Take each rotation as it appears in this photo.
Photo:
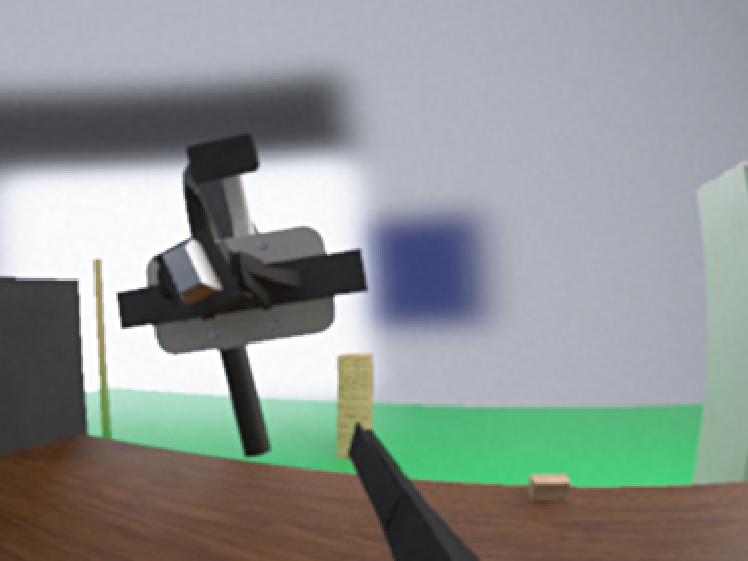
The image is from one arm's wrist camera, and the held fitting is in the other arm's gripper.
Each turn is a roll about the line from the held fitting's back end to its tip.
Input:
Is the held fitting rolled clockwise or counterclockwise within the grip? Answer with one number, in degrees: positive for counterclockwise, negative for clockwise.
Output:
17
